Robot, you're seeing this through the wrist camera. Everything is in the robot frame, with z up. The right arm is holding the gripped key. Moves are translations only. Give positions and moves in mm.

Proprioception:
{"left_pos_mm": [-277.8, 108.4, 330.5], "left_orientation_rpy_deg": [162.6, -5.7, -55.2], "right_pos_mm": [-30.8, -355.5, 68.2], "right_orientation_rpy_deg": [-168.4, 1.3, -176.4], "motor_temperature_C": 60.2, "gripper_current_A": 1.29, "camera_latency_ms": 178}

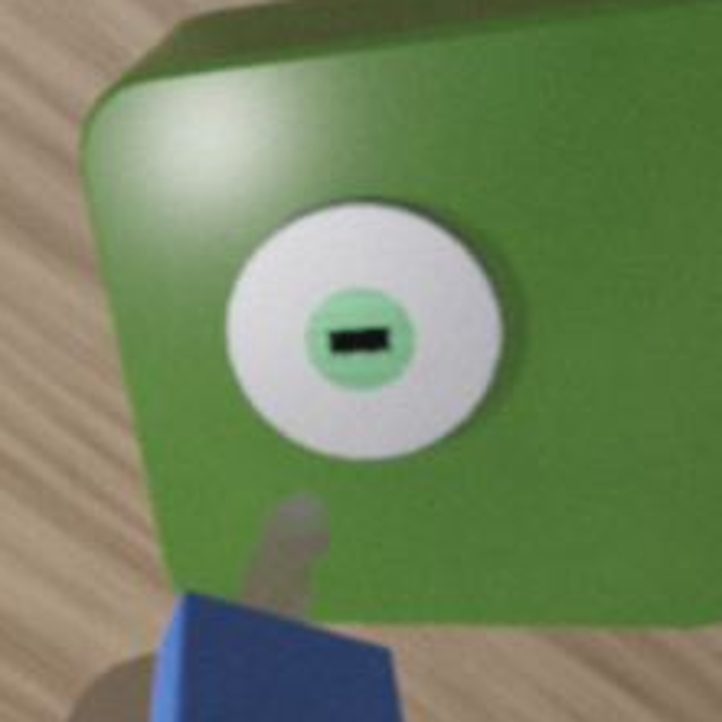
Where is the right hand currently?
[-30.8, -355.5, 68.2]

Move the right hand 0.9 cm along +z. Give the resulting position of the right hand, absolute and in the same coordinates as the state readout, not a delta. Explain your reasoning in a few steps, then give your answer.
Now at [-30.8, -355.5, 68.2]
Move by [0.0, 0.0, 9.0]
x: -30.8 + 0.0 = -30.8
y: -355.5 + 0.0 = -355.5
z: 68.2 + 9.0 = 77.2
Answer: [-30.8, -355.5, 77.2]

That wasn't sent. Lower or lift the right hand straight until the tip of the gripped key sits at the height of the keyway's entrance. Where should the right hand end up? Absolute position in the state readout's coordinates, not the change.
[-30.8, -355.5, 39.4]
